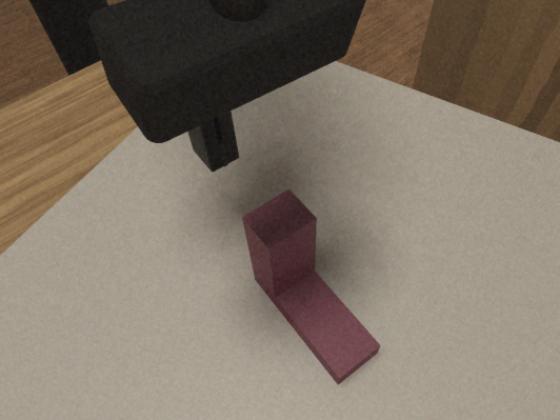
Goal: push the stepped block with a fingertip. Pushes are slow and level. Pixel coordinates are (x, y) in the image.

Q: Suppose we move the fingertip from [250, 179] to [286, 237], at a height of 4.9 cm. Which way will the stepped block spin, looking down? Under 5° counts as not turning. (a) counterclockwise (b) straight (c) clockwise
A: b

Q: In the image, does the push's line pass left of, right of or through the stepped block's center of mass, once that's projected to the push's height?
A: Through it

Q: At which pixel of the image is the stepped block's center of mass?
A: [296, 276]

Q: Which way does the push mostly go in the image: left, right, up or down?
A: down
